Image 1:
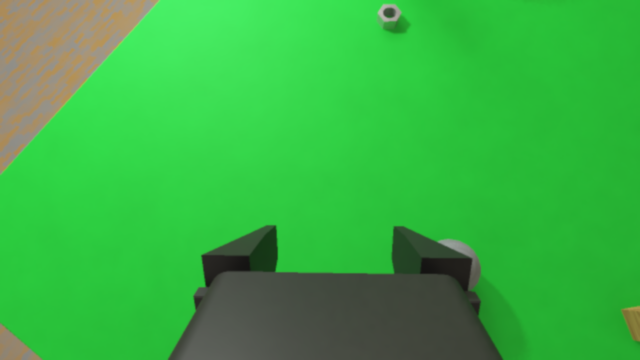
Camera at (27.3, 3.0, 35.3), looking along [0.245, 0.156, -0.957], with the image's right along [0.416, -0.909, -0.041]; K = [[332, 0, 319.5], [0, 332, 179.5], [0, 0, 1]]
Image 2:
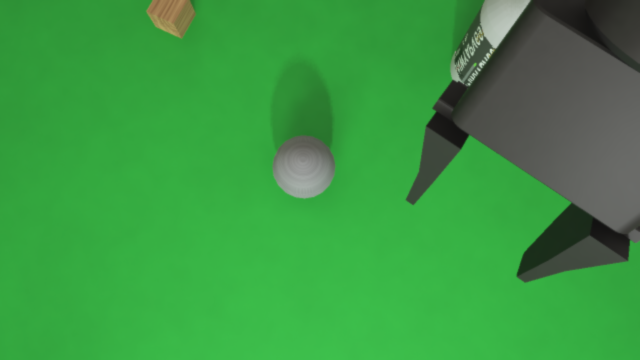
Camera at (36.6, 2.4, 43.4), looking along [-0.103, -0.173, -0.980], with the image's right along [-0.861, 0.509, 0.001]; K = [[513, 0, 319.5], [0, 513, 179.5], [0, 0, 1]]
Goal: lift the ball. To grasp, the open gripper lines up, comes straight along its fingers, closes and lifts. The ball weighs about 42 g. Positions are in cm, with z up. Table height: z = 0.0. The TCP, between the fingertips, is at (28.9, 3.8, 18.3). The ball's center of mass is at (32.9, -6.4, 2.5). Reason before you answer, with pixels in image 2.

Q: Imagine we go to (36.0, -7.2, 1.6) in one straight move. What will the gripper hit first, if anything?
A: Path of the gripper's tip: (468, 229) to (266, 180)
Height above the table: 18.3 cm to 1.6 cm
After 19.1 cm, a finger hits the ball at (321, 187).
Answer: The ball
